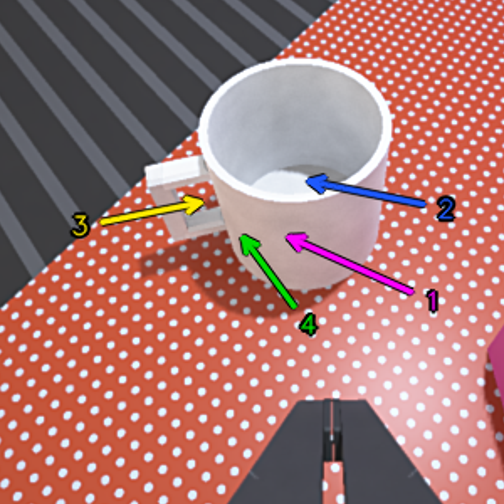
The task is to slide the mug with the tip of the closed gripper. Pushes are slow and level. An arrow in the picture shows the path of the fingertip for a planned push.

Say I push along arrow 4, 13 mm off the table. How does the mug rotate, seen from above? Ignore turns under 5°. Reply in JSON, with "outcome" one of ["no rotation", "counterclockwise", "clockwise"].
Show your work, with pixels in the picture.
The push goes from (294, 306) to (243, 237).
In the picture, it goes mostly up.
The center of mass is at (290, 189). Projected to the push's height, it's at (292, 212).
The push's line passes left of the center of mass.
Pushing up, left of the center of mass, turns it clockwise.
Answer: {"outcome": "clockwise"}
